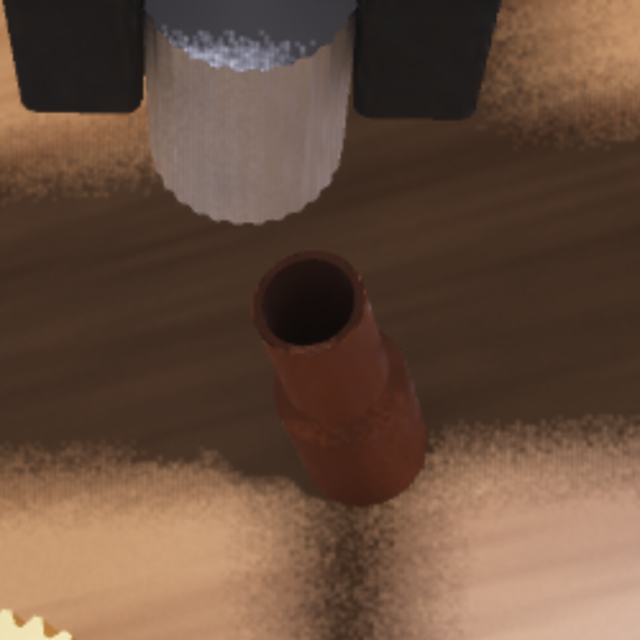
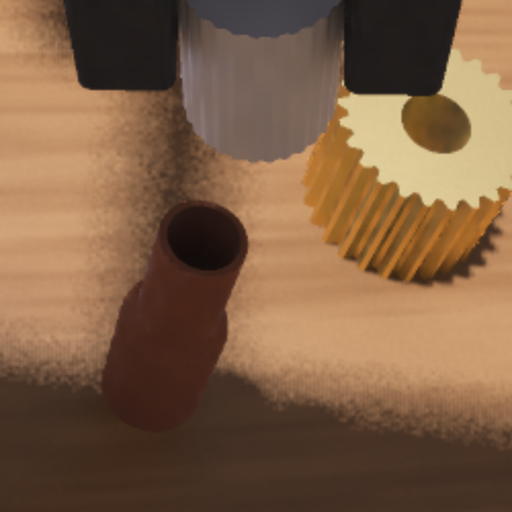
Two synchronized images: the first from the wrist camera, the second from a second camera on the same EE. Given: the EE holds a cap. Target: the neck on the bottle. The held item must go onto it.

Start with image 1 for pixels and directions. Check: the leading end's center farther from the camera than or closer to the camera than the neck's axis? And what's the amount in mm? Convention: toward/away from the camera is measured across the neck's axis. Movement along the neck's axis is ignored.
1.2 mm farther
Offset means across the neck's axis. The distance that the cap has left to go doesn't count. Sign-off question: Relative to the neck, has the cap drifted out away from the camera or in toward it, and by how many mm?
Out away from the camera, 1.2 mm
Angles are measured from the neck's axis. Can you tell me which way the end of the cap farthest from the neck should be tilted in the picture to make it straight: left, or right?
Left
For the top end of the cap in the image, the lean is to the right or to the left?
right
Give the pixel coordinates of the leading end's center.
(246, 141)
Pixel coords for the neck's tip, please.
(308, 302)
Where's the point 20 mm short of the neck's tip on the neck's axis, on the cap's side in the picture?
(270, 206)
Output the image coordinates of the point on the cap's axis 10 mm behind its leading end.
(248, 66)
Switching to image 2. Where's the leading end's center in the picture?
(259, 96)
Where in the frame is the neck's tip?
(204, 237)
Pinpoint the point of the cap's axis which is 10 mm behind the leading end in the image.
(261, 36)
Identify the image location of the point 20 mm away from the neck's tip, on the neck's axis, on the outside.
(238, 141)
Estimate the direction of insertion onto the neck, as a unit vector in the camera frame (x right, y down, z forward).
[-0.21, 0.38, 0.90]
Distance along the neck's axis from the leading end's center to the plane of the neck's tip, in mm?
29.4 mm
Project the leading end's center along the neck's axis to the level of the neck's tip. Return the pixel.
(206, 246)
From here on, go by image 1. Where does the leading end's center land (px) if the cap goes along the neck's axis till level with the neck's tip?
(305, 291)
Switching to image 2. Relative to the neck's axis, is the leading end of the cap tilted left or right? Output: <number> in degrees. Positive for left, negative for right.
-11.0
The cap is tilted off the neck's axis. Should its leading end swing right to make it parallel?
No
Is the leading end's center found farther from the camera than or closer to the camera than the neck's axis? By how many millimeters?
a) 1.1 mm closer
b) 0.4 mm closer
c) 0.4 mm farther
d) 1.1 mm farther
a
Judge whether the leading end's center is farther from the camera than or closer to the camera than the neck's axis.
Closer
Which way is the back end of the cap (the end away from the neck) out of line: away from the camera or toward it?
Toward it
